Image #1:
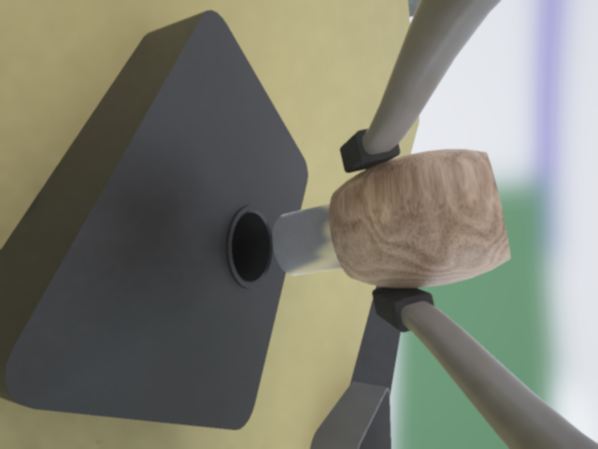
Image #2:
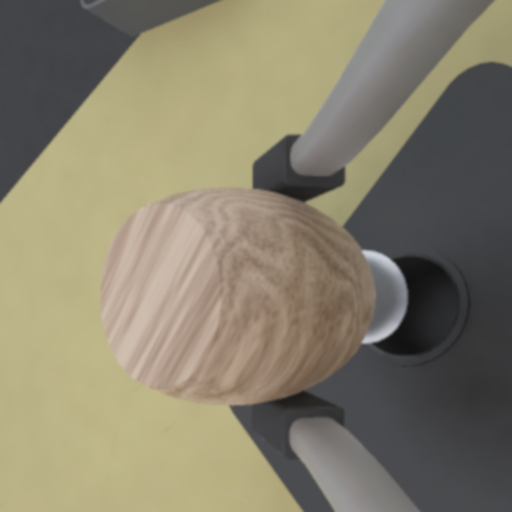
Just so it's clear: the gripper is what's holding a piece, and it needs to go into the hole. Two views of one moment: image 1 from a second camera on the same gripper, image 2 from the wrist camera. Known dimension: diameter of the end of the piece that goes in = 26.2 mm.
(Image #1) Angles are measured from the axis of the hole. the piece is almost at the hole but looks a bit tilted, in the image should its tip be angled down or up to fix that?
its tip should be angled up.
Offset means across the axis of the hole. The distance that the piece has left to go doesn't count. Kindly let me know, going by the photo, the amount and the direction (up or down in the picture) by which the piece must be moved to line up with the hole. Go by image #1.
Down, 1 mm
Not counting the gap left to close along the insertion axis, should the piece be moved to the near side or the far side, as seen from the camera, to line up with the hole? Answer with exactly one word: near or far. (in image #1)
near
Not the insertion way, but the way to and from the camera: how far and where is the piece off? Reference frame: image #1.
4 mm too far from the camera
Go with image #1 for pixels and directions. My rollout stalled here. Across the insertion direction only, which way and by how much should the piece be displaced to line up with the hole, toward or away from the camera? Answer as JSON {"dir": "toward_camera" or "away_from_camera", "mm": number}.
{"dir": "toward_camera", "mm": 4}
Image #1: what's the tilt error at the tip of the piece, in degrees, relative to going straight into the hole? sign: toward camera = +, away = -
-2°
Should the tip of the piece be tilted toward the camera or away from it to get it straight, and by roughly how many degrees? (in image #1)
Toward the camera, 2°
